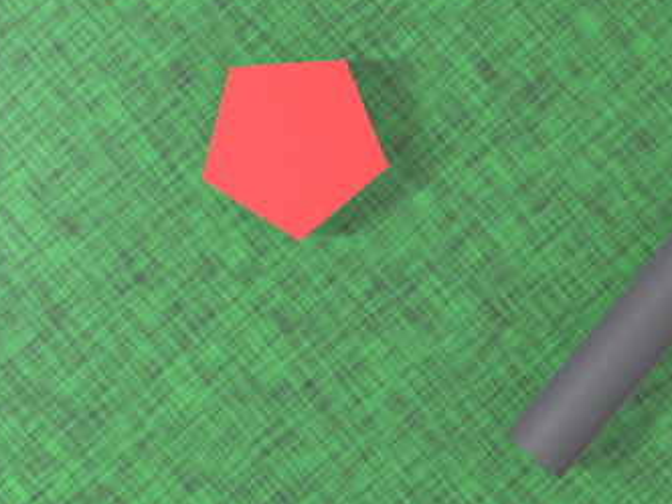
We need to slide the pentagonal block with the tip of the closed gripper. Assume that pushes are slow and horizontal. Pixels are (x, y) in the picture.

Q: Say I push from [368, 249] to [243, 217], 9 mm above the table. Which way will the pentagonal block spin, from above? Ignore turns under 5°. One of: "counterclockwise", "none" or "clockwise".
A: clockwise
